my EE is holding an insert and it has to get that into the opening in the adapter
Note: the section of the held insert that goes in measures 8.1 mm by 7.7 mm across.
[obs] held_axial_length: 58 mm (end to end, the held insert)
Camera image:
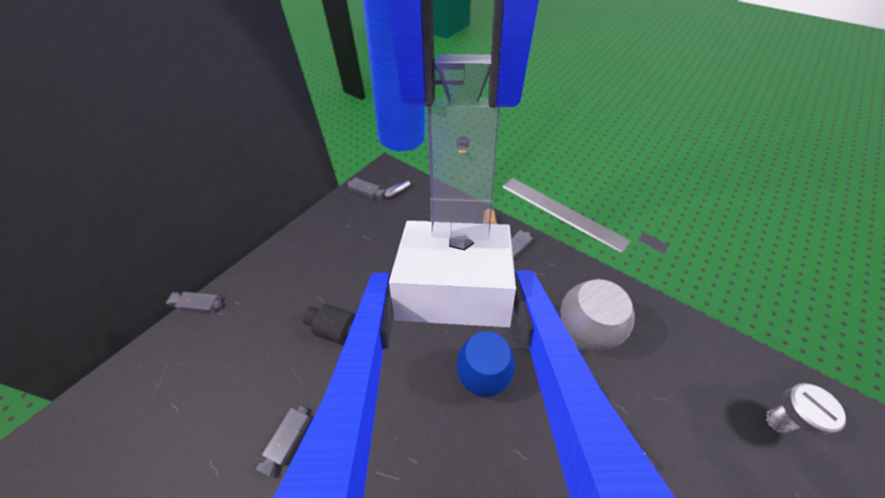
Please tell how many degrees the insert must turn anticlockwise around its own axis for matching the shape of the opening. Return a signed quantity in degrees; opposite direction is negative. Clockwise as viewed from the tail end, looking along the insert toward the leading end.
0
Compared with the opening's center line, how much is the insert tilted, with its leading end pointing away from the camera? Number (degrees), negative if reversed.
0
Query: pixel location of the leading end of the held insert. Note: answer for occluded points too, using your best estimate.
(460, 242)
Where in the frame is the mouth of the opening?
(460, 242)
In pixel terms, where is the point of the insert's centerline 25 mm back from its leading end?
(462, 177)
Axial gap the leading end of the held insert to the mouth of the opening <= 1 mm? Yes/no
yes
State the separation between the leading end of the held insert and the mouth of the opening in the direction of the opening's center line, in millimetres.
0.2
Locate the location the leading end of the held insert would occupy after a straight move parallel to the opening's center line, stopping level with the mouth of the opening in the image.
(460, 242)
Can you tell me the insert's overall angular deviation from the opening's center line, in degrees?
0
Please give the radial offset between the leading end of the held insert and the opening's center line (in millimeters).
0.0
